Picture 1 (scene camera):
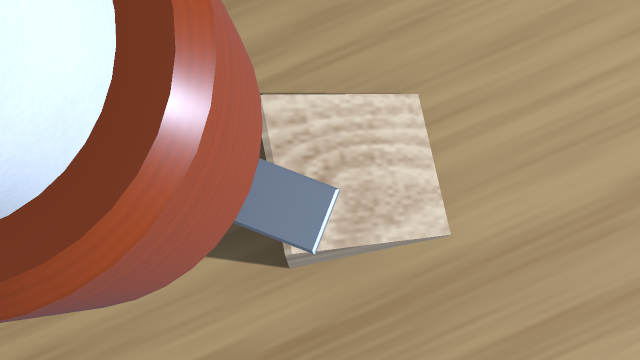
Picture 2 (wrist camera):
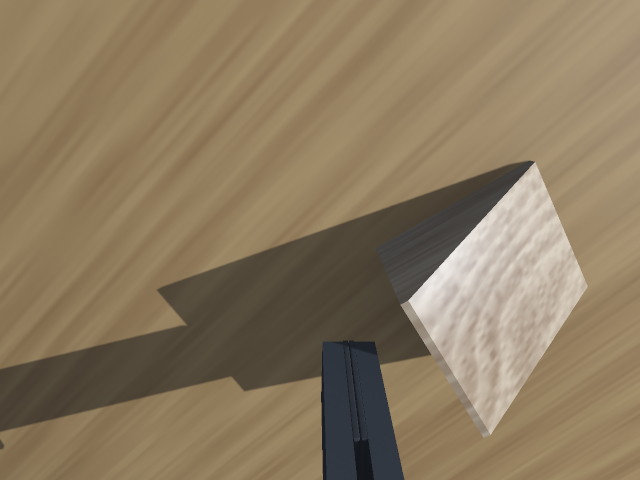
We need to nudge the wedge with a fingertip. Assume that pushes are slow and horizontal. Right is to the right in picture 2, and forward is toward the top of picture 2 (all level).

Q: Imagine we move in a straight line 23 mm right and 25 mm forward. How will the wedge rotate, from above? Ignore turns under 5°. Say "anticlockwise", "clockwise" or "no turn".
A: clockwise

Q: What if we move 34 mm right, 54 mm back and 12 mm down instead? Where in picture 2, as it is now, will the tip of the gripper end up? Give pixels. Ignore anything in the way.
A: [435, 467]

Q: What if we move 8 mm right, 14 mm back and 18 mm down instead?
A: [365, 366]
